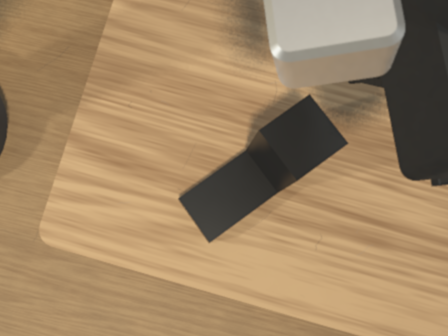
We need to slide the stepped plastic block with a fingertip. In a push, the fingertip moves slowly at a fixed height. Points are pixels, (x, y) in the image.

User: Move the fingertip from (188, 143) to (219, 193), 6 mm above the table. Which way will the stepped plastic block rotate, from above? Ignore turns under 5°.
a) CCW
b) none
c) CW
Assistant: a
